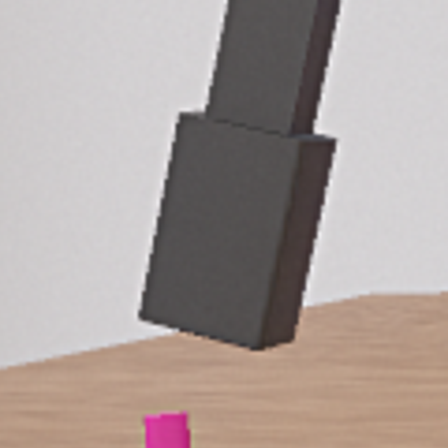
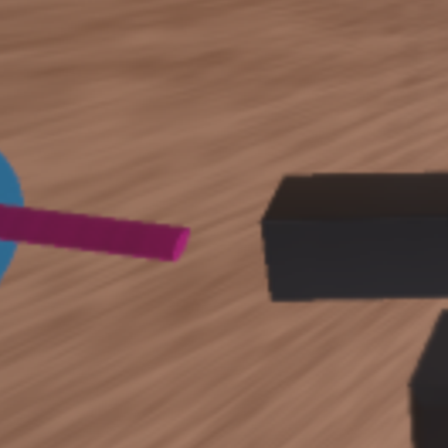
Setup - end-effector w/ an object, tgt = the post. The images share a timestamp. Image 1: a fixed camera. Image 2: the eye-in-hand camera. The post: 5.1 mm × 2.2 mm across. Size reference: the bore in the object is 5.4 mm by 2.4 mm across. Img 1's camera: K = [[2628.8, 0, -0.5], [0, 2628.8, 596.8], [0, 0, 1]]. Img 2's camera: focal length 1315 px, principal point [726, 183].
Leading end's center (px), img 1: [216, 331]
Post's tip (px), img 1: [166, 413]
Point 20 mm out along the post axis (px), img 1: [154, 235]
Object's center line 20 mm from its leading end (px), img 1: [253, 152]
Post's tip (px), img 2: [181, 244]
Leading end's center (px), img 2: [277, 236]
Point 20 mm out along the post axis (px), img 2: [330, 263]
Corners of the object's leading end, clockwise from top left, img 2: [283, 172], [293, 252], [270, 304], [259, 219]
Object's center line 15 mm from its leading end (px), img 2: [394, 234]
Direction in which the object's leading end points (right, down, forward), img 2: [-0.99, 0.02, -0.10]
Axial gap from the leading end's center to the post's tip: 9.2 mm
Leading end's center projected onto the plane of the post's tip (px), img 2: [211, 228]
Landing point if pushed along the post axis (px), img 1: [221, 413]
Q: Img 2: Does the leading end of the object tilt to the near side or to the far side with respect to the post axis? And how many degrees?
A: Near side, 13°
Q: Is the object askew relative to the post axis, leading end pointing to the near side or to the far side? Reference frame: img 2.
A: Near side
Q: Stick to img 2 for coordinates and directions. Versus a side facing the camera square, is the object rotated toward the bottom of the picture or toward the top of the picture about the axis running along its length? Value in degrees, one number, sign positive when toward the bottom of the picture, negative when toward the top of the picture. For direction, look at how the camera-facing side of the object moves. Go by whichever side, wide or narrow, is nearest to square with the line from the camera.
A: 26
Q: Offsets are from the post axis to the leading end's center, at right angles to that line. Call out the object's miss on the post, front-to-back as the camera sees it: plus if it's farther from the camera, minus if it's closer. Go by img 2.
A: +6.7 mm
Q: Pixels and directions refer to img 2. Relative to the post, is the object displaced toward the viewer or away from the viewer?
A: Away from the viewer
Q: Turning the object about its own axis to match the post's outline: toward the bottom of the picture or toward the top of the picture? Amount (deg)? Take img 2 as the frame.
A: Down, 32°
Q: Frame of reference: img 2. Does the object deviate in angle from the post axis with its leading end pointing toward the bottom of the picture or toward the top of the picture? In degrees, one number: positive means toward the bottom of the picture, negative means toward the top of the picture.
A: 9
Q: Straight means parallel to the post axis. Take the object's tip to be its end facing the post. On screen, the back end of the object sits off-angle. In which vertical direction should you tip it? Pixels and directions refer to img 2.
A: Down
